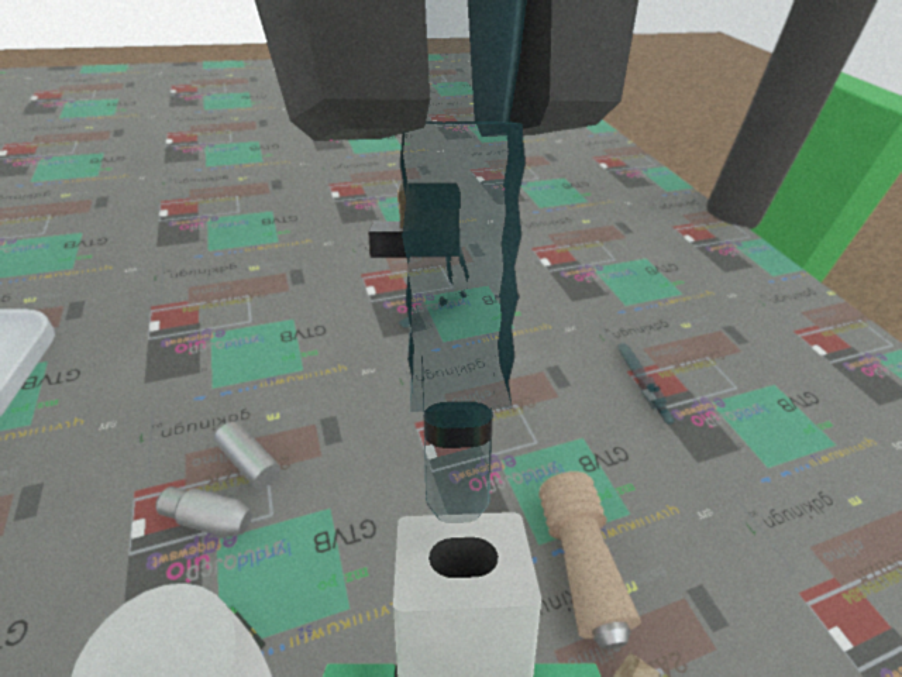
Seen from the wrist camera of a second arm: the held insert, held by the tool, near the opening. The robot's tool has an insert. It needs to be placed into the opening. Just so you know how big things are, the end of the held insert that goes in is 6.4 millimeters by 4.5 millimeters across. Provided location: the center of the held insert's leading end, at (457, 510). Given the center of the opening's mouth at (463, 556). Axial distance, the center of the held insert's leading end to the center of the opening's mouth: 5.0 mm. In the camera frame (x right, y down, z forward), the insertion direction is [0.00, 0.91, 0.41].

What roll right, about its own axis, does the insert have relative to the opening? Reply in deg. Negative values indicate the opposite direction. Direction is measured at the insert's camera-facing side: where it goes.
0
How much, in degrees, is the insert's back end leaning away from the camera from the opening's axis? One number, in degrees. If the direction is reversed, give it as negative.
0
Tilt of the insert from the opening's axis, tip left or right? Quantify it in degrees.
0°
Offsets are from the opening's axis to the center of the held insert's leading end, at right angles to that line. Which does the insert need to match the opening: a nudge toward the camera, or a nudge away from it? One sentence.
It needs a nudge toward the camera.
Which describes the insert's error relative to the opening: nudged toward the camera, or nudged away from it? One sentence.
It's nudged away from the camera.
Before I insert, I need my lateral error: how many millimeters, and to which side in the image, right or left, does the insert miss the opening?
1 mm, left
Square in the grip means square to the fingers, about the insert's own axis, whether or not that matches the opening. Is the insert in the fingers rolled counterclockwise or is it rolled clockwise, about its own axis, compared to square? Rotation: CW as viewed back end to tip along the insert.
clockwise
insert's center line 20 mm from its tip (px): (458, 329)
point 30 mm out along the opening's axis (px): (468, 276)
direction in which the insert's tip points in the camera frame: [0.00, 0.91, 0.41]
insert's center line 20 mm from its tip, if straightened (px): (459, 328)
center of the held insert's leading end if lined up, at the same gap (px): (464, 519)
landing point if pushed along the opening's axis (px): (457, 547)
